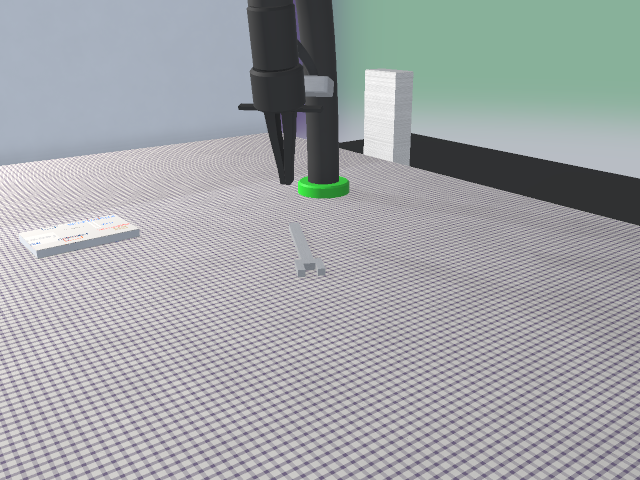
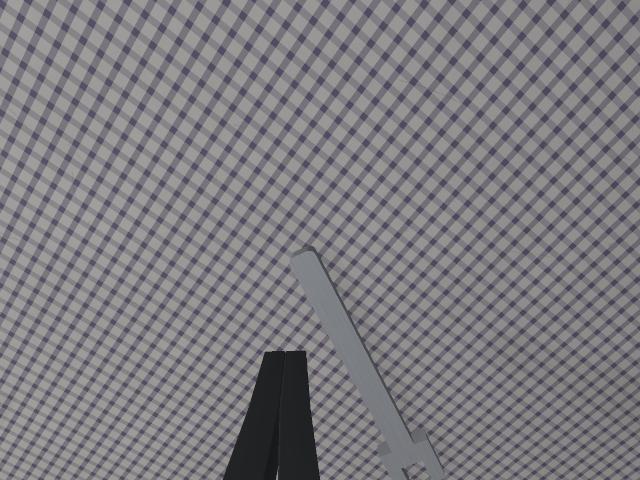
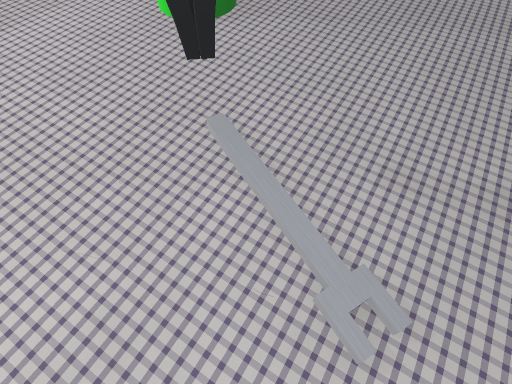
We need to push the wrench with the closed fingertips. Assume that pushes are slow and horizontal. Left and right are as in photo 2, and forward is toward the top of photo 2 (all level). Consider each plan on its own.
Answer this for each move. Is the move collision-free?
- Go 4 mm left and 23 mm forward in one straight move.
Yes.
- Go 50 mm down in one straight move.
Yes.
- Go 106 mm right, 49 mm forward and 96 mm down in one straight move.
No.
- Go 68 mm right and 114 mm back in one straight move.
Yes.
